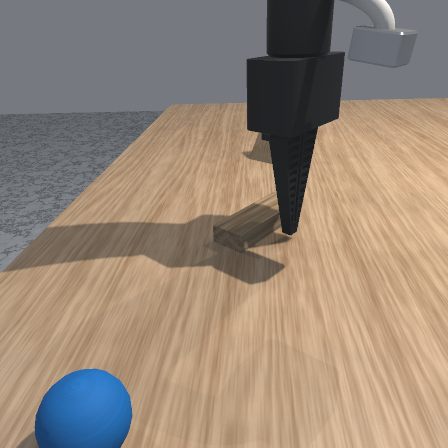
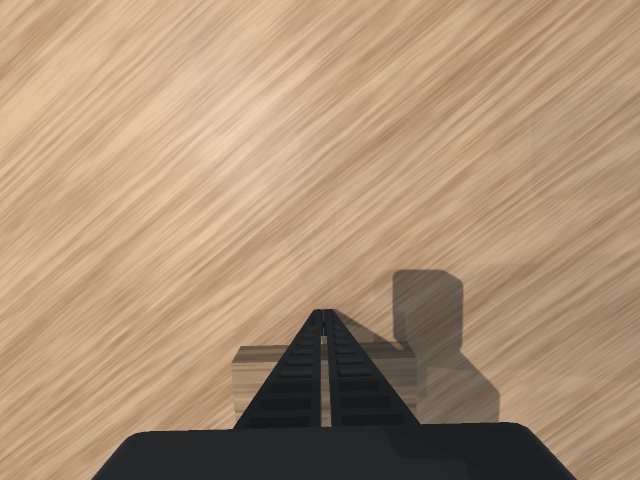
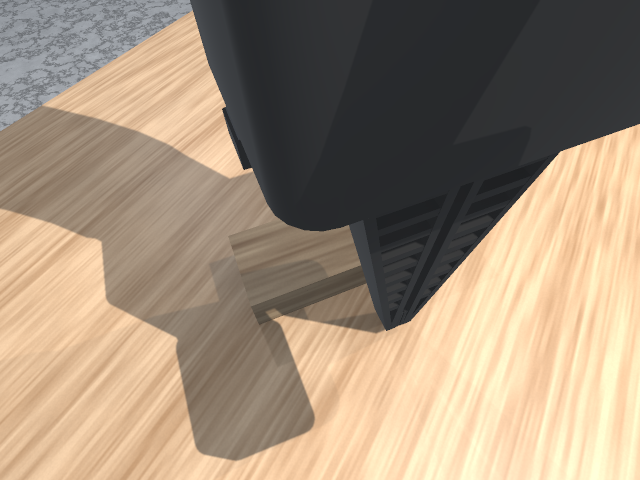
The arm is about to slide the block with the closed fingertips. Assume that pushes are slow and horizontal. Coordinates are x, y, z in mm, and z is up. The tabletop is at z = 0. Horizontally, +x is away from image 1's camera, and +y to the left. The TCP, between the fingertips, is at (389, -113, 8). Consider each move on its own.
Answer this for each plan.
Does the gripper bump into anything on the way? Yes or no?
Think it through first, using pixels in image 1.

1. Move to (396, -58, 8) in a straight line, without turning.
Path of the gripper's tip: (289, 232) to (237, 230)
Height above the table: 8 mm to 8 mm
After 19 mm, a finger hits the block at (264, 221).
Answer: Yes

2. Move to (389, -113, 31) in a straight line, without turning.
Path of the gripper's tip: (289, 232) to (290, 212)
Height above the table: 8 mm to 31 mm
Nothing is in the way.
Answer: No
